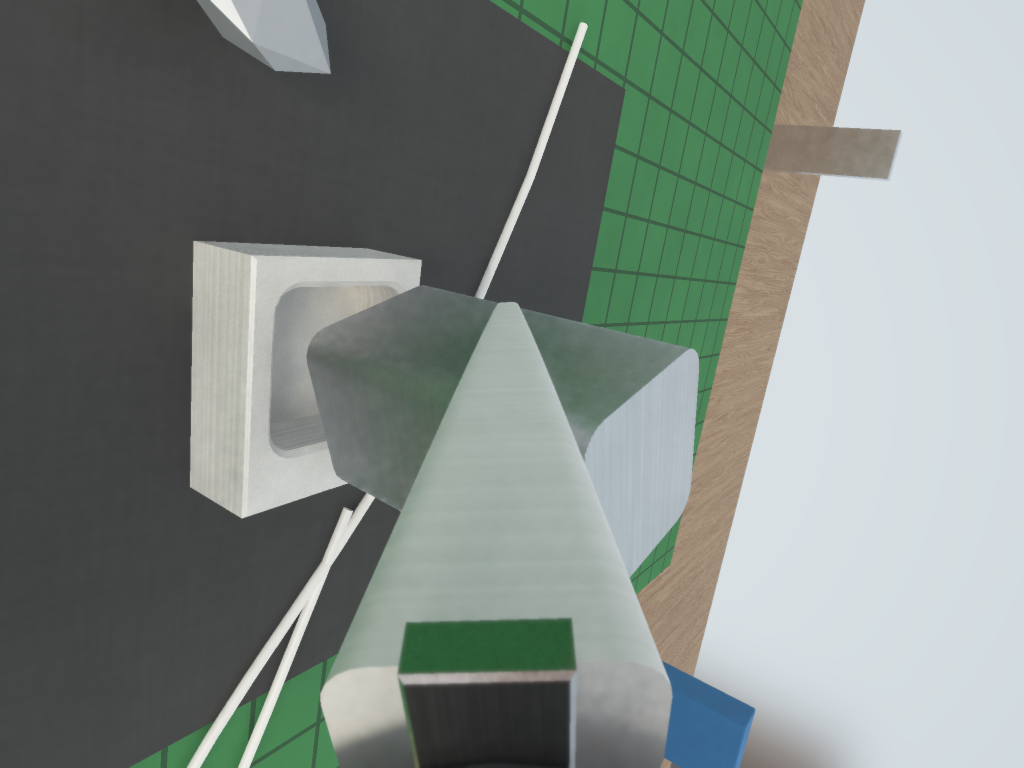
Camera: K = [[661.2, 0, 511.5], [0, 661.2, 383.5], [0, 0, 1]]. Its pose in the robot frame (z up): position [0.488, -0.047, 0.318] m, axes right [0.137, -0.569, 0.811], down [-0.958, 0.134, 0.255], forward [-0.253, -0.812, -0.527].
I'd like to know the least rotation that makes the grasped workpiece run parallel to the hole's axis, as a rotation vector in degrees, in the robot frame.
[4, -1, 0]

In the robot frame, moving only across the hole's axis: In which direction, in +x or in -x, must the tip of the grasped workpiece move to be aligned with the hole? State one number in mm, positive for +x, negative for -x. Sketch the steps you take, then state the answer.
Move down in the image ≈ -0.1 mm, along [-0.93, 0.36, 0.00]
Move away from the camera ≈ -0.2 mm, along [-0.36, -0.93, 0.00]
x: -0.1 × -0.93 + -0.2 × -0.36 = 0.2 mm
Answer: 0.2

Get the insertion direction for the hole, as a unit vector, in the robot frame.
[0.00, 0.00, -1.00]

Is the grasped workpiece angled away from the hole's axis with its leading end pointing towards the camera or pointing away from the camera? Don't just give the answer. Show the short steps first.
If it were straight, the grasped workpiece would be seen about 48° from end-on
It's seen about 45° from end-on
Its tail end leans 48 - 45 = 3° towards the camera, so its leading end points away from the camera
Answer: Away

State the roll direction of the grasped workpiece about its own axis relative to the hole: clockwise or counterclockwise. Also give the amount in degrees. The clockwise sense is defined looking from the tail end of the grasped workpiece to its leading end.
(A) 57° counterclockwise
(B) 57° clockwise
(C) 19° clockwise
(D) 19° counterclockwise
D

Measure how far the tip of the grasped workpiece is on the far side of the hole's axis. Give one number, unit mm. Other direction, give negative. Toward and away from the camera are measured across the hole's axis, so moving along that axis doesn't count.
0.2

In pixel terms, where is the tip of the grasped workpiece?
(388, 382)

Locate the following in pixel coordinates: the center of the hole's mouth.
(344, 366)

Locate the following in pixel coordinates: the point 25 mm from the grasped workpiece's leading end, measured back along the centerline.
(445, 403)

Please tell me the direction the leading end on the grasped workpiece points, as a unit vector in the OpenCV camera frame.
[-0.78, -0.25, 0.58]

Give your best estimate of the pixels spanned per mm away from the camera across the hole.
2.3

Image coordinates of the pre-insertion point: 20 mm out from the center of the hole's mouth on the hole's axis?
(388, 381)

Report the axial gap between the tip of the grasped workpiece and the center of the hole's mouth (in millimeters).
19.8

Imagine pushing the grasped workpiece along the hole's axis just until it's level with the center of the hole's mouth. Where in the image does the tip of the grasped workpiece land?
(344, 366)

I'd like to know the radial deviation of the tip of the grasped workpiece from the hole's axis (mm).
0.2
